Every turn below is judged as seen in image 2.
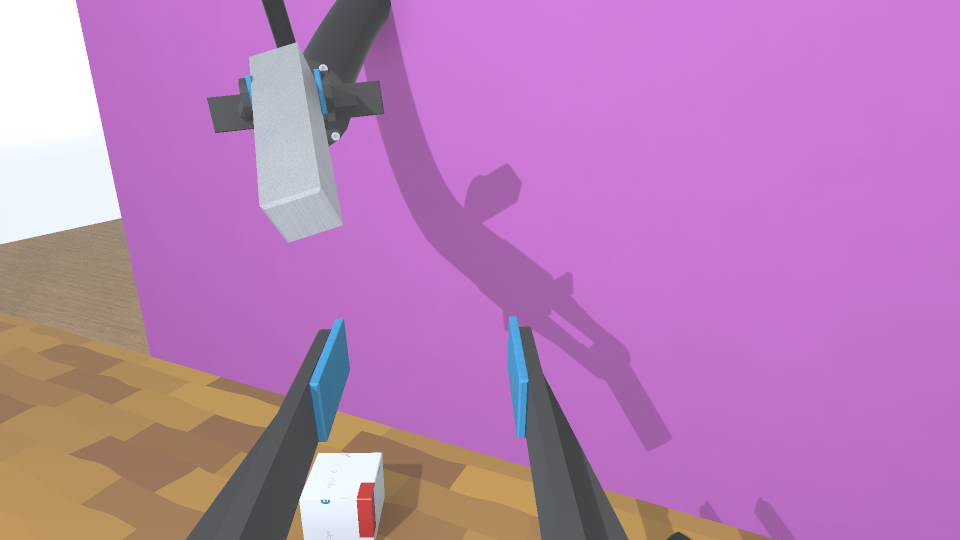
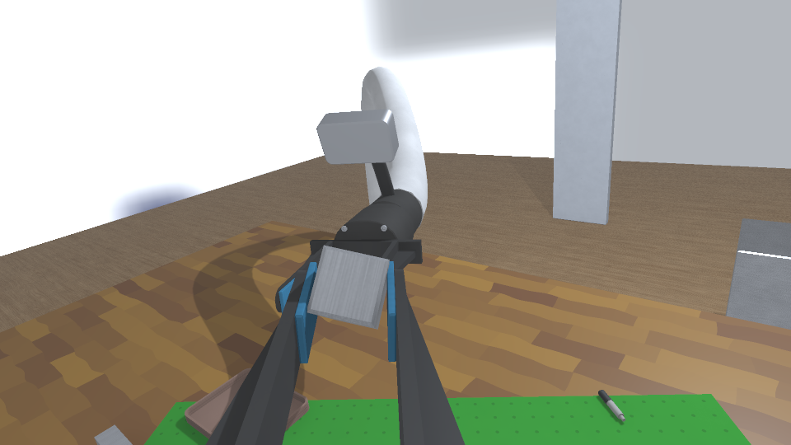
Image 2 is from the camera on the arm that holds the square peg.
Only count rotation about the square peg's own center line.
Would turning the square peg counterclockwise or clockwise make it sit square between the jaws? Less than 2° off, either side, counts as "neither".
counterclockwise
